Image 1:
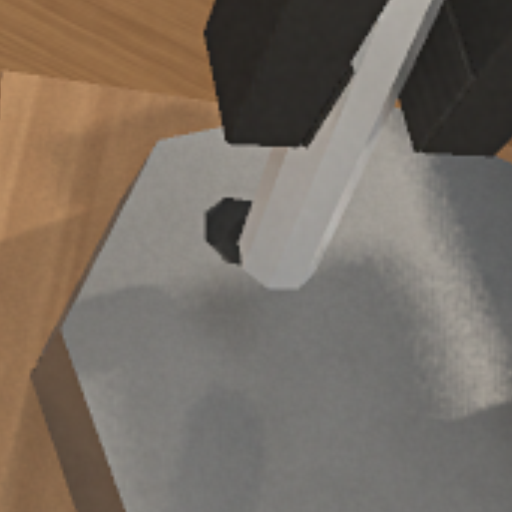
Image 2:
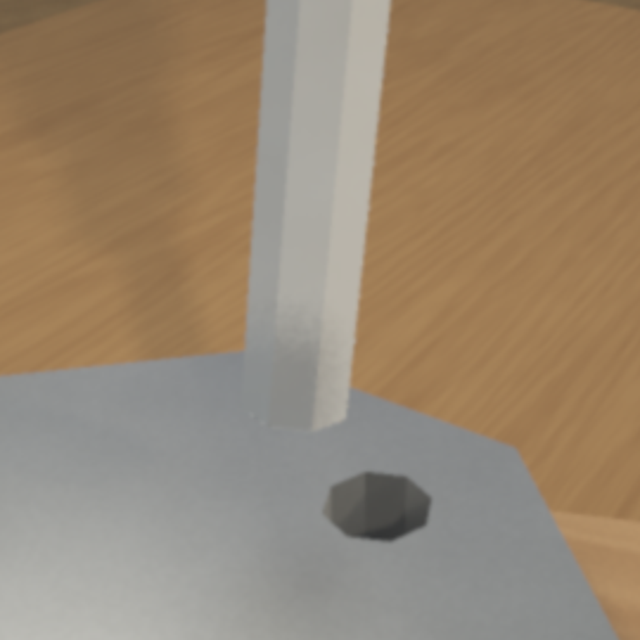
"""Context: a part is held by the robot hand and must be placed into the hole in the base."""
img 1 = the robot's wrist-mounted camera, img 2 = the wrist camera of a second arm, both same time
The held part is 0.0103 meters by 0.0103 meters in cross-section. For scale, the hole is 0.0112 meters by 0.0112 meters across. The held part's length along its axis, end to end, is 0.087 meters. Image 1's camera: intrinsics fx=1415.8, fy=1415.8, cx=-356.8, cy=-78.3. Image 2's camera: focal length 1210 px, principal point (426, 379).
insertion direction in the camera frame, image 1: [0.05, 0.53, 0.85]
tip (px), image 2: (294, 408)
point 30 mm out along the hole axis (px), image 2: (383, 255)
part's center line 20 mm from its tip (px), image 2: (311, 220)
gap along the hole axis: 12.5 mm
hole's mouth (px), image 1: (240, 231)
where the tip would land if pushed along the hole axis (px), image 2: (297, 504)
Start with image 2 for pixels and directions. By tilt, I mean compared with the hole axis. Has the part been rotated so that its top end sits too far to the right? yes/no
yes
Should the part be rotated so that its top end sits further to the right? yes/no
no
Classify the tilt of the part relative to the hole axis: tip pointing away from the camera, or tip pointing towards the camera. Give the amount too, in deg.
7 deg towards
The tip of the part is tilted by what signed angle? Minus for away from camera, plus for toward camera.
+7°
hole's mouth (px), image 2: (377, 505)
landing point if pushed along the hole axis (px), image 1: (251, 283)
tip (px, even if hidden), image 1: (276, 257)
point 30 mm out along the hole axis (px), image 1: (303, 159)
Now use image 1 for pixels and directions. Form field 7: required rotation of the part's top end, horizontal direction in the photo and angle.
Right, 7°
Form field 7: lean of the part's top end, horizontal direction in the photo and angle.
Left, 7°
